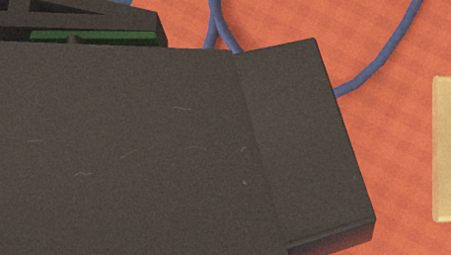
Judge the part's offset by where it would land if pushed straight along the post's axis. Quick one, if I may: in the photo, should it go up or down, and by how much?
Down, 1.6 mm

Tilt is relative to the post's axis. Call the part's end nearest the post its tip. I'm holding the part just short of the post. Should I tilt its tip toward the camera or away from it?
Toward the camera.

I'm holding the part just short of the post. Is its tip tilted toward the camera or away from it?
Away from the camera.

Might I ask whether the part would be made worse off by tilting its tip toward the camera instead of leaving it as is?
No

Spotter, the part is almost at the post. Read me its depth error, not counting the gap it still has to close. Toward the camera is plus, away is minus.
-5.6 mm

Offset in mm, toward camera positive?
-5.6 mm

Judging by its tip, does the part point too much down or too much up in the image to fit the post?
up

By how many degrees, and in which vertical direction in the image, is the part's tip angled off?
15.4° up
